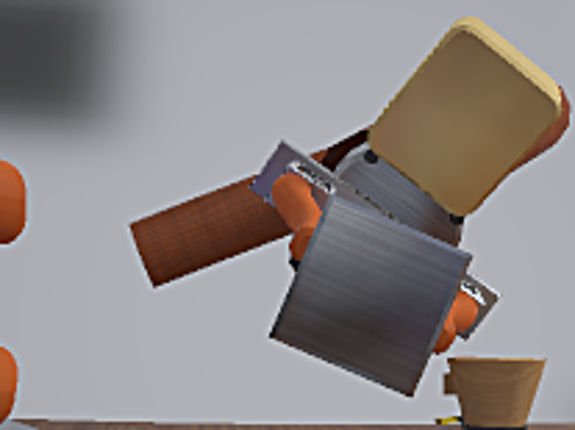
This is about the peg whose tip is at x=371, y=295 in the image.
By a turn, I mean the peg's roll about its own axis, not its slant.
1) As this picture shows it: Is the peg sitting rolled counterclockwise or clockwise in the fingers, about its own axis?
counterclockwise

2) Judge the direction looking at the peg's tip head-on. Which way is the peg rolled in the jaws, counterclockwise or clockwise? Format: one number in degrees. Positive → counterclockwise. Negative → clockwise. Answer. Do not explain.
12

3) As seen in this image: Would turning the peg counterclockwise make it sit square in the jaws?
no
